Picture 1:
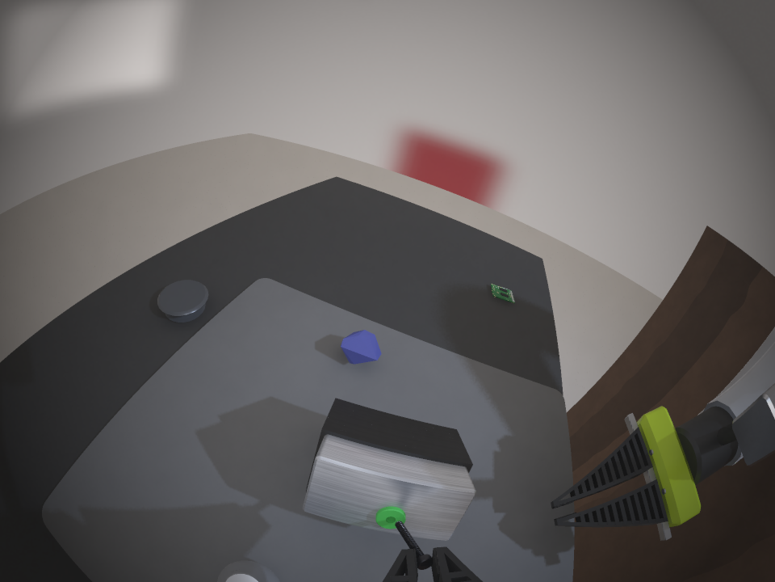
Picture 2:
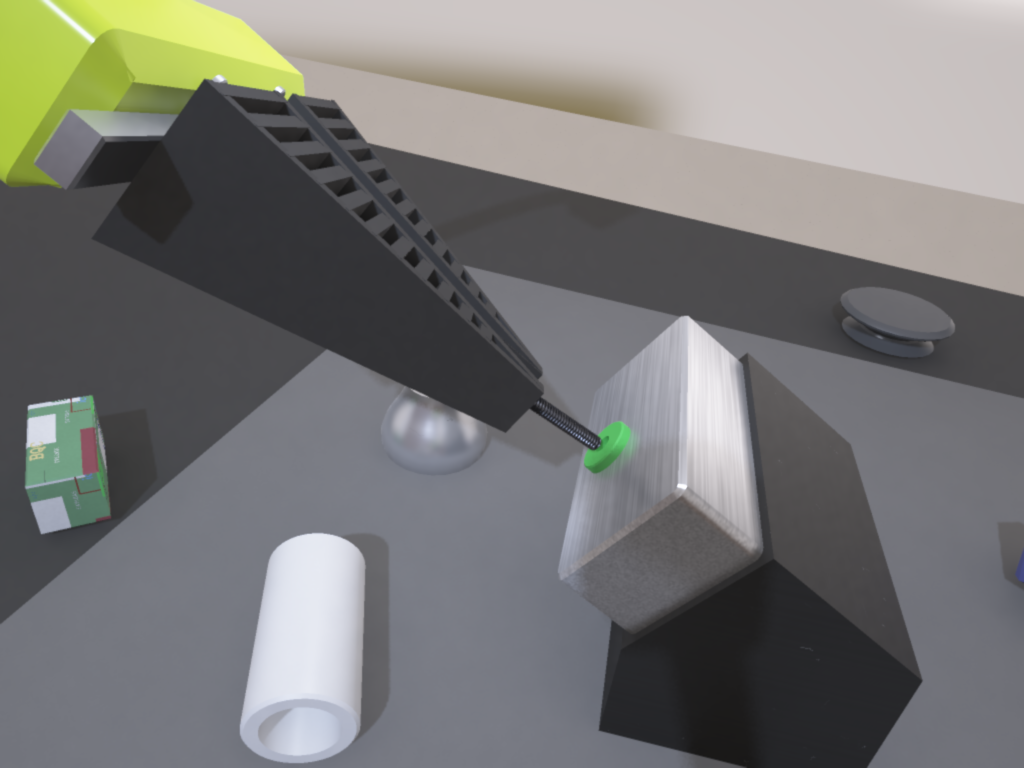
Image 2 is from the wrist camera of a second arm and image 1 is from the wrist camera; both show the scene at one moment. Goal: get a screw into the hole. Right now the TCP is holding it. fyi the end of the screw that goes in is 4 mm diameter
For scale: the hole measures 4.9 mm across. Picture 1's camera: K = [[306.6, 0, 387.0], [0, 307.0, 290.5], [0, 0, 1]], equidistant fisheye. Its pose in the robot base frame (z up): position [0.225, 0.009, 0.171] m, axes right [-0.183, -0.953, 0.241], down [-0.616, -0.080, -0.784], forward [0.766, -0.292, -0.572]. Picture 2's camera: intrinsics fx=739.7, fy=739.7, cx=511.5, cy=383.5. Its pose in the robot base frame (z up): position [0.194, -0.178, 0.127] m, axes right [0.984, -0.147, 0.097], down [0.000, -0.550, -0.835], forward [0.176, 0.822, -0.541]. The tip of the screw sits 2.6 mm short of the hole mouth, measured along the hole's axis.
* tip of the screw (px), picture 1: (398, 523)
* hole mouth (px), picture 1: (390, 519)
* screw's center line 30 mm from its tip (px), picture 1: (425, 564)
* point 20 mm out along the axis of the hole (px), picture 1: (391, 548)
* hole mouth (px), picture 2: (602, 443)
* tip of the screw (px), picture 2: (595, 443)
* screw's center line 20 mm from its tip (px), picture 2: (540, 406)
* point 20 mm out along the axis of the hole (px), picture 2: (542, 395)
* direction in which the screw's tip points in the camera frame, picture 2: [0.71, 0.48, 0.52]
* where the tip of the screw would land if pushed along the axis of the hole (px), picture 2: (603, 450)
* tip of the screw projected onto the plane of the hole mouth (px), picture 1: (398, 520)
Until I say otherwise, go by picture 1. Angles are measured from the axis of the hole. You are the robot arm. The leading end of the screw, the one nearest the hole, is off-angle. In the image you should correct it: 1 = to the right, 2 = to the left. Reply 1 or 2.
1
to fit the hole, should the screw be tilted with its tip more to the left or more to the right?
right
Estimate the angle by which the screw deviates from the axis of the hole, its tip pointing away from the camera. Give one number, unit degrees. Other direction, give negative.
1
